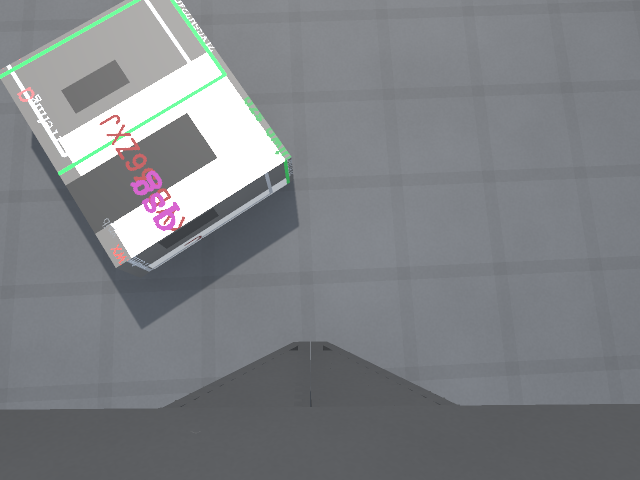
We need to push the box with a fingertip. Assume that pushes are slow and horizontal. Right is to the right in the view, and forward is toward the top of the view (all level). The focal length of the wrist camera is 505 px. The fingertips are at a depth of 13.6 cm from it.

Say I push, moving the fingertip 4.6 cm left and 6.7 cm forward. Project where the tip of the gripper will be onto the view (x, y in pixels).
(156, 133)

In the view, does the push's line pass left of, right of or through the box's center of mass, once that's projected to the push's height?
Through it

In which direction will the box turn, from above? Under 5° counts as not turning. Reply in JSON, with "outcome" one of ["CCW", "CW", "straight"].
{"outcome": "straight"}

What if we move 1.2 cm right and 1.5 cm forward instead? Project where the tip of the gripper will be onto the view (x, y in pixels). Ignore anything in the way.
(354, 313)
